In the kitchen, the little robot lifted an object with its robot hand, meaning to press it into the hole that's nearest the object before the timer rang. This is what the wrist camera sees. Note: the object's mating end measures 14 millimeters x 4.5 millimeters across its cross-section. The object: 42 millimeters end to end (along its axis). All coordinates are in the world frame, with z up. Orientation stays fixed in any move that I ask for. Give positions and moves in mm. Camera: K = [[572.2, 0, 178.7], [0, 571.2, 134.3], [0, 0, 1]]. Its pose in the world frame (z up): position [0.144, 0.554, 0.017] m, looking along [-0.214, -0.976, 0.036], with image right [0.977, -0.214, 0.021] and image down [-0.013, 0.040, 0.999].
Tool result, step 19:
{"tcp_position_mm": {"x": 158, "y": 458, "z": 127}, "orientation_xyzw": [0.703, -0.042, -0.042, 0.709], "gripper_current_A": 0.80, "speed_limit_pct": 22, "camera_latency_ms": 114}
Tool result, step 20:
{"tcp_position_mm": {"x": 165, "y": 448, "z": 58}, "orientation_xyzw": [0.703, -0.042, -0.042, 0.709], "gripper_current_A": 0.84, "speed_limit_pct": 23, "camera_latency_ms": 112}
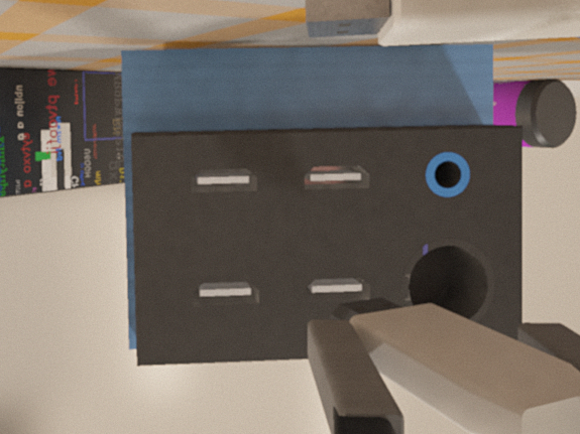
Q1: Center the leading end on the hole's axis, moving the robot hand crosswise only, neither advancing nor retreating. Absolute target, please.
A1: {"x": 165, "y": 448, "z": 58}

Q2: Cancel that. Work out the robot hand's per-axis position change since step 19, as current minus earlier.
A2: {"x": 7, "y": -10, "z": -69}

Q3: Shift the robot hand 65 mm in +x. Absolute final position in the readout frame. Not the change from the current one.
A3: {"x": 230, "y": 448, "z": 58}
